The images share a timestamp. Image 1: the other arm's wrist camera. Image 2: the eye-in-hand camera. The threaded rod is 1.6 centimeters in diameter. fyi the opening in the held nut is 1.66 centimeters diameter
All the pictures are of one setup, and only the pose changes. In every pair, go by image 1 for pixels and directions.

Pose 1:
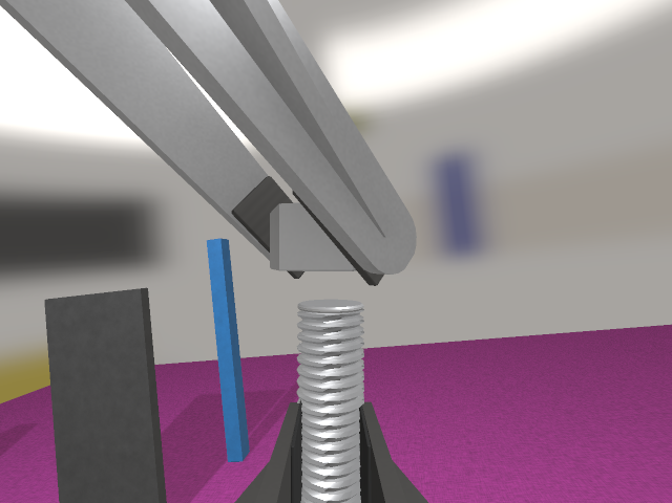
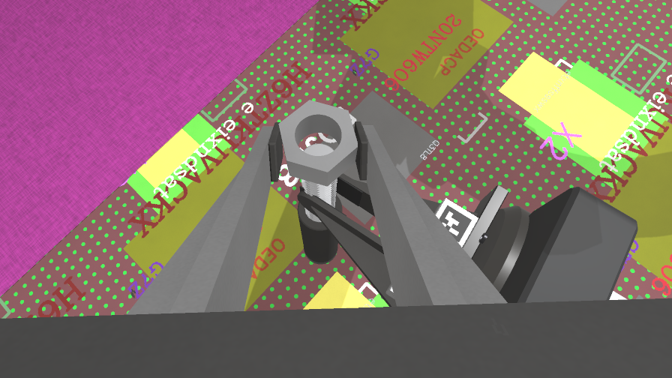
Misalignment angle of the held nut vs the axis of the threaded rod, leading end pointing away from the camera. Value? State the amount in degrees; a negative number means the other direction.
0
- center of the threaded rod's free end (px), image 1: (330, 302)
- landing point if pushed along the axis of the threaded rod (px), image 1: (329, 303)

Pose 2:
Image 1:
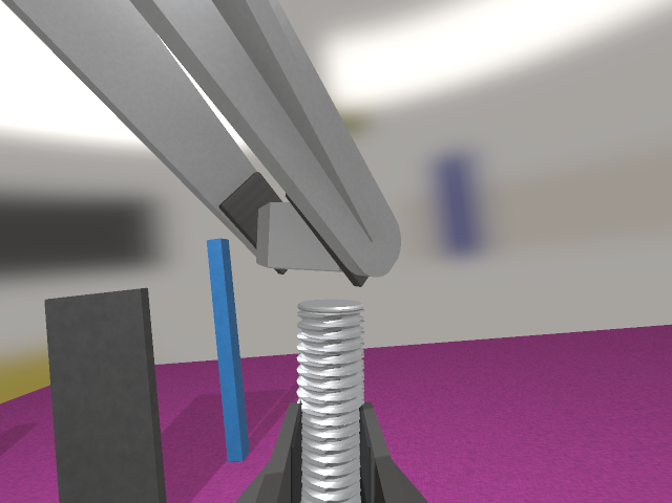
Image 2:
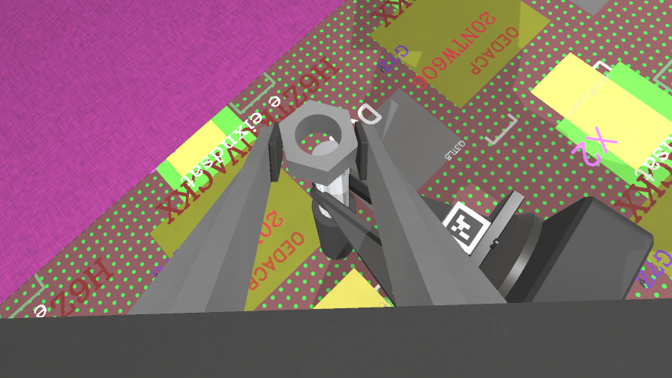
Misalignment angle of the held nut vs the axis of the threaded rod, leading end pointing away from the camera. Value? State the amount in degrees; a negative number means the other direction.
2
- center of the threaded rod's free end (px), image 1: (330, 302)
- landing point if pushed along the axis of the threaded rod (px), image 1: (315, 301)

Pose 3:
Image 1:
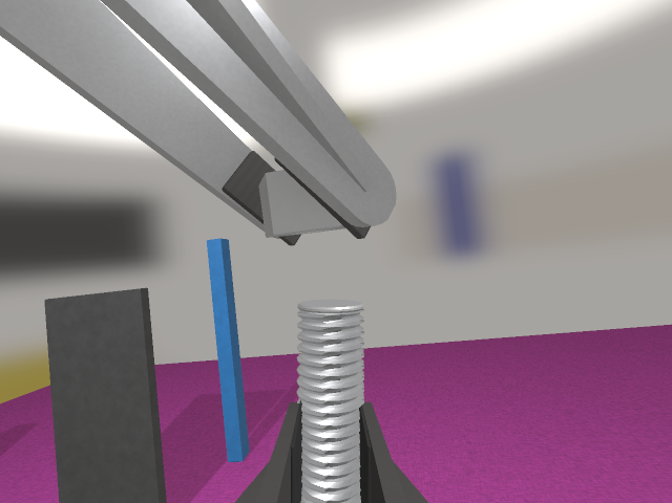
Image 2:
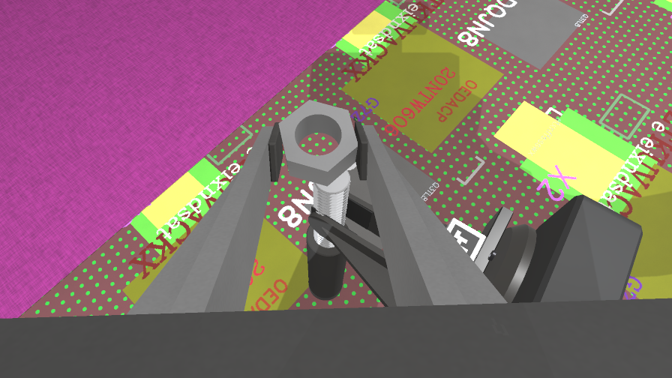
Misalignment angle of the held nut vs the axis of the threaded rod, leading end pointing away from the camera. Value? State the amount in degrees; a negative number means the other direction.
4
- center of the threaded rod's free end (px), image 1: (330, 302)
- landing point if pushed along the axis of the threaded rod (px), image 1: (320, 300)

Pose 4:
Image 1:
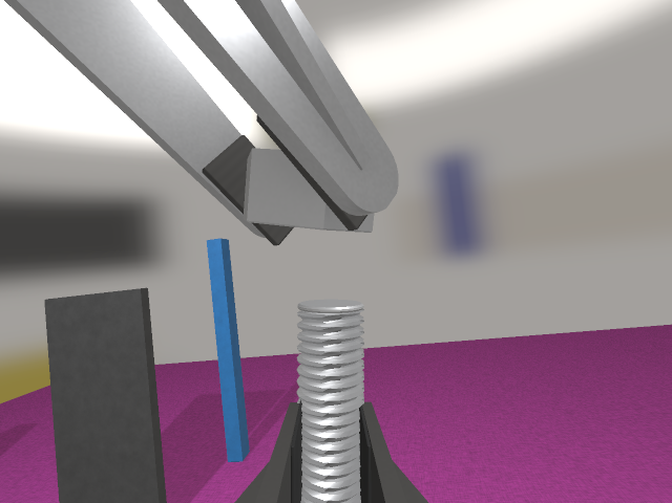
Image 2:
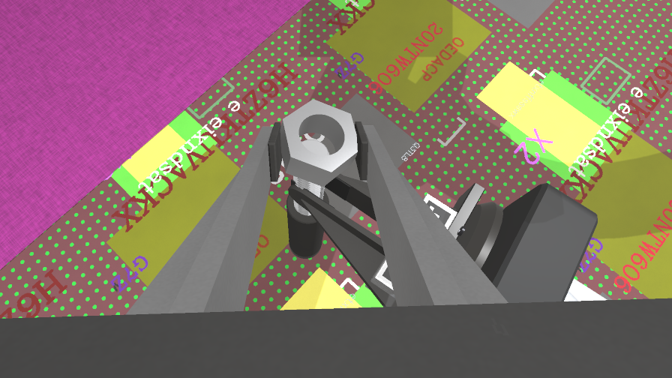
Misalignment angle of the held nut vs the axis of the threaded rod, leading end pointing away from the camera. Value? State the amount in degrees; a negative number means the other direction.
7
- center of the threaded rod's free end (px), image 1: (330, 302)
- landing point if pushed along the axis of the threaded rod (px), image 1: (304, 305)

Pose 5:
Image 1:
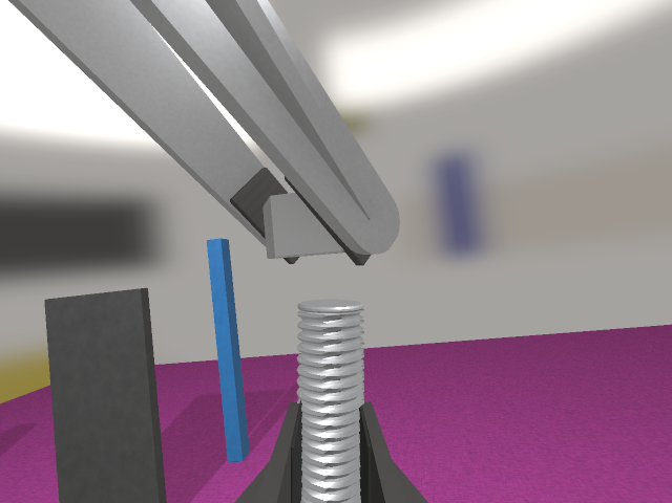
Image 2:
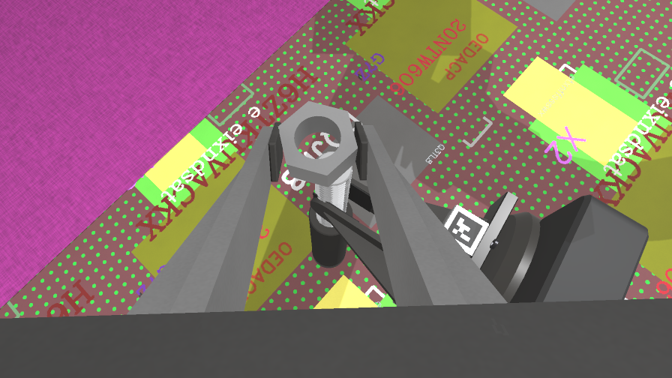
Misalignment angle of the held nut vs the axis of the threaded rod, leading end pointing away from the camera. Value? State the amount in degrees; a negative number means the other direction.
1
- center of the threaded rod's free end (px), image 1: (330, 302)
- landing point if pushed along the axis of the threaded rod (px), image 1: (322, 300)
